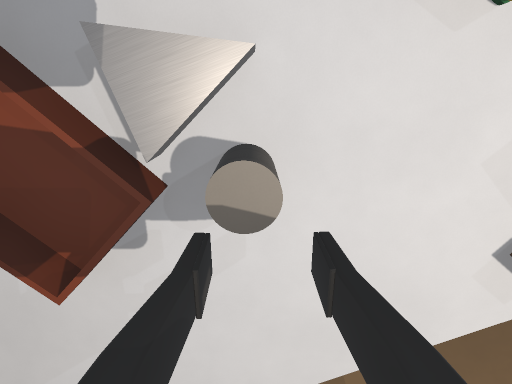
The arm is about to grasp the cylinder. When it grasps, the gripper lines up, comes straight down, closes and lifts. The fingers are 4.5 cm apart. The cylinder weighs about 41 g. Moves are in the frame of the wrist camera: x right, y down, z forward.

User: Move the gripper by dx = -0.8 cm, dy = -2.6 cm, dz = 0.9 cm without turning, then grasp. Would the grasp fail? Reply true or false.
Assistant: false

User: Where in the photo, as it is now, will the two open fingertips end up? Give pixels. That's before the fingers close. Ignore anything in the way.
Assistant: (197, 194) and (291, 193)

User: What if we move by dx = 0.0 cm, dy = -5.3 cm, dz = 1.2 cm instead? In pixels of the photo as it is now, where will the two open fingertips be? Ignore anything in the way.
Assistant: (215, 139) and (307, 138)

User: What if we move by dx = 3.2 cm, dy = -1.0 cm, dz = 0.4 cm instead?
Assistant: (282, 230) and (379, 229)

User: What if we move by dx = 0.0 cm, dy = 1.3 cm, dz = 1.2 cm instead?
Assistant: (215, 274) and (307, 273)

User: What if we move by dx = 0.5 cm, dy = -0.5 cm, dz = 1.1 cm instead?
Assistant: (225, 238) and (318, 237)
